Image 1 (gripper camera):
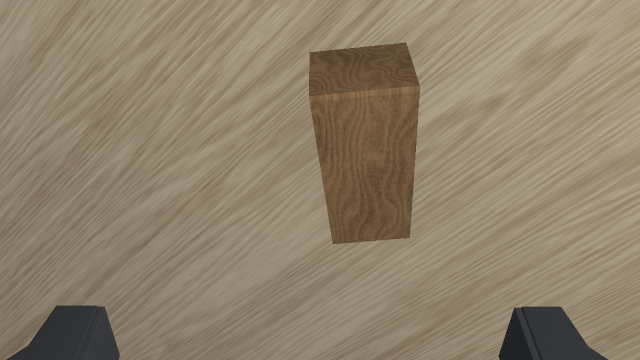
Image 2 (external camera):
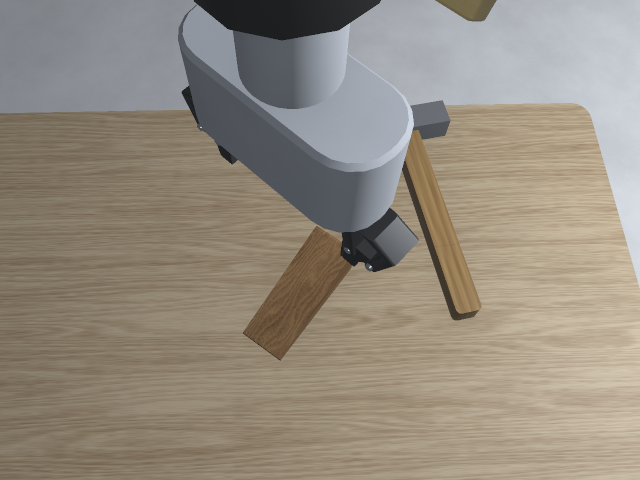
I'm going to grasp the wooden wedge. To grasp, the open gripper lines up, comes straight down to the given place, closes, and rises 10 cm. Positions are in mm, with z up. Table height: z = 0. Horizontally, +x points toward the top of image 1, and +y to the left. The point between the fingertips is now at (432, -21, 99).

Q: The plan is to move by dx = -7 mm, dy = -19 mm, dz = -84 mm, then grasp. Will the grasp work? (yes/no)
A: yes

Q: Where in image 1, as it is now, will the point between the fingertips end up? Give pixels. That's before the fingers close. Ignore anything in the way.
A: (366, 148)

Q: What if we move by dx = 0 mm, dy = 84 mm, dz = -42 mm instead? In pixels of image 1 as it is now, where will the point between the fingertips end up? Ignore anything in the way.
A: (15, 214)

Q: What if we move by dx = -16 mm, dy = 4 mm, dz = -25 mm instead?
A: (298, 295)
